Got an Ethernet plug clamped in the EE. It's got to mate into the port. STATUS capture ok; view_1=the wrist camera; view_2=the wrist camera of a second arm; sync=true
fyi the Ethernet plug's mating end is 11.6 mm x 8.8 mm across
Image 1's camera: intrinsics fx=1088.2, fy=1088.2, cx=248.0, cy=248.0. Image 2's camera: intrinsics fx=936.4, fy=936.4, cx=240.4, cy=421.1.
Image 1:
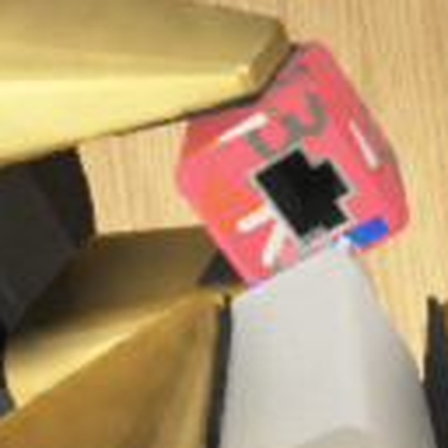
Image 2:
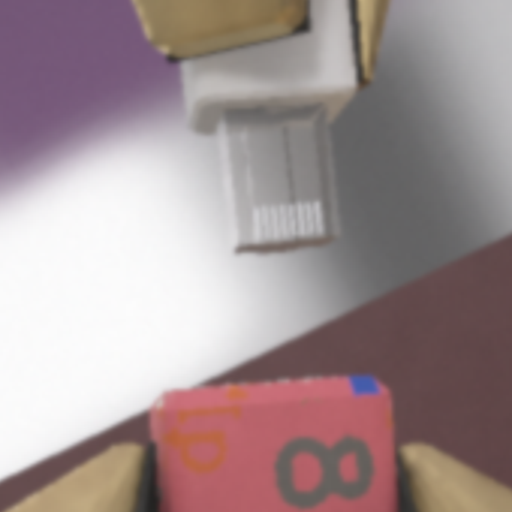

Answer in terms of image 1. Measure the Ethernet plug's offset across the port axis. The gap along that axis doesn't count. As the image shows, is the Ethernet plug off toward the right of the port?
Yes
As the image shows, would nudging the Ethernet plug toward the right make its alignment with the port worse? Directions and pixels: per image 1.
Yes
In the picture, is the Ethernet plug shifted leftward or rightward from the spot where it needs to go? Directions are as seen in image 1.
It's shifted rightward.
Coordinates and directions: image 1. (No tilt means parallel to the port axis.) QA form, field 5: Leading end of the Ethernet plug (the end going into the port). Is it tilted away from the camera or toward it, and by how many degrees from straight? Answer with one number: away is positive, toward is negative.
2°
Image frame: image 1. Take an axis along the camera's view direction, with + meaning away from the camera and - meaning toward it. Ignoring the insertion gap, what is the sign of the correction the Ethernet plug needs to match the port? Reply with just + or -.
-
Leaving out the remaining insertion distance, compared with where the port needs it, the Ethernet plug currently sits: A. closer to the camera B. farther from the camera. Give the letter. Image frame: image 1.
B
